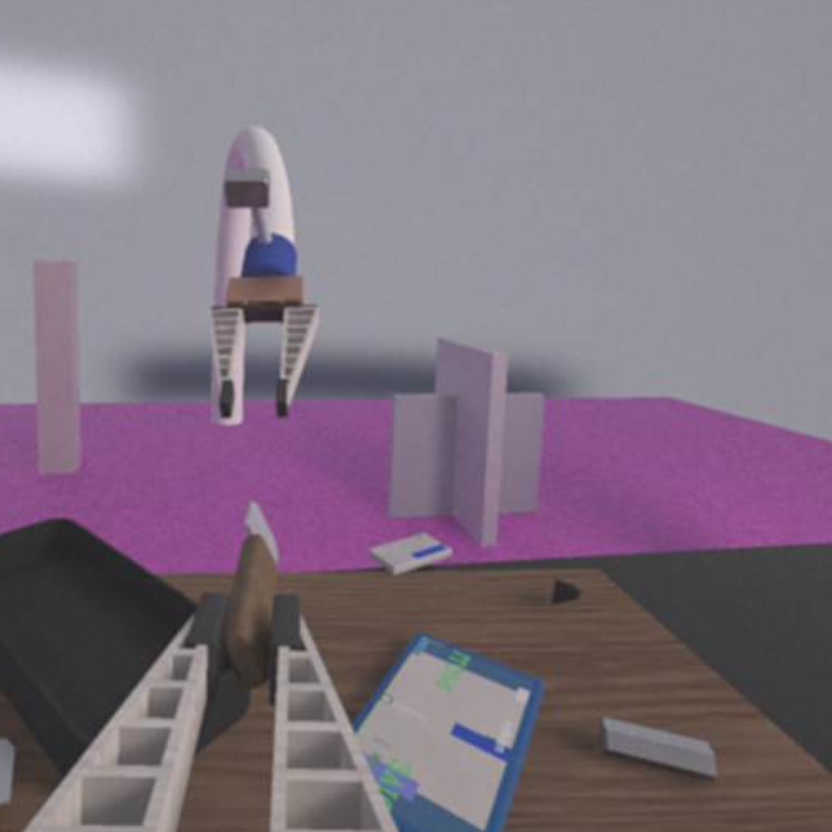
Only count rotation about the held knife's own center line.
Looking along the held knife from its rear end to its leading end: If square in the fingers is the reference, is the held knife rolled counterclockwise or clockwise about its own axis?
Counterclockwise

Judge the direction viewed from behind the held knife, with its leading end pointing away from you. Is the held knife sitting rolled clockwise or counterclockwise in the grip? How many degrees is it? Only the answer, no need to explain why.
Counterclockwise, 27°

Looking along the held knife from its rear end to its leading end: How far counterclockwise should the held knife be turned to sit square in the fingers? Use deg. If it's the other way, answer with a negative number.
-27

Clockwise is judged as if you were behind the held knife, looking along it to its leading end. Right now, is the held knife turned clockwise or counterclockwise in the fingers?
Counterclockwise
